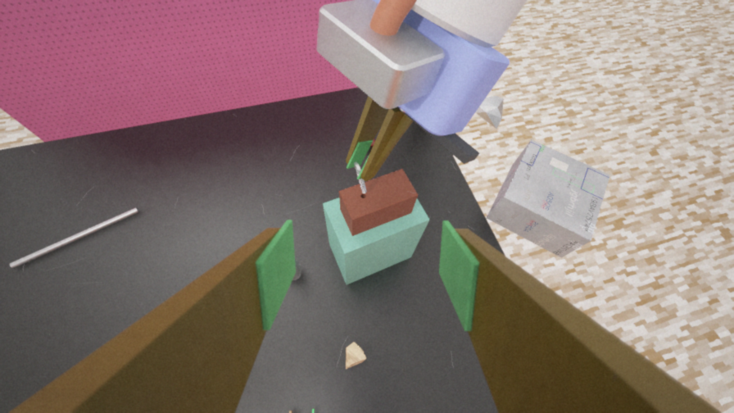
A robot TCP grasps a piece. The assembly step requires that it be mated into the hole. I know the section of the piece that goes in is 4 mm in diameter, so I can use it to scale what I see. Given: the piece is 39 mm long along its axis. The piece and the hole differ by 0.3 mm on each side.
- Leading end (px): x=364, y=191
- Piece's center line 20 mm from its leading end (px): x=360, y=178
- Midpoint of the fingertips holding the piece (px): x=358, y=171
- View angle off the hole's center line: 30°
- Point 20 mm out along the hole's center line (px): x=364, y=183
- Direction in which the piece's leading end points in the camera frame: [0.14, 0.49, 0.86]
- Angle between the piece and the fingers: 37°
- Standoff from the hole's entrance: 6.0 mm
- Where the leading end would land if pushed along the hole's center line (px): x=364, y=195
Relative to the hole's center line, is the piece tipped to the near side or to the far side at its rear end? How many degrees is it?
1° to the far side
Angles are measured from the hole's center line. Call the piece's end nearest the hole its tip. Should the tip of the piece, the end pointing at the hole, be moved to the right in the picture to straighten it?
No
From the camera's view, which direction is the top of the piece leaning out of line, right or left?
Left
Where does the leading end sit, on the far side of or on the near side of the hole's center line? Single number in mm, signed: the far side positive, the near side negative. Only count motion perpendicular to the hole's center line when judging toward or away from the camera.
0.8
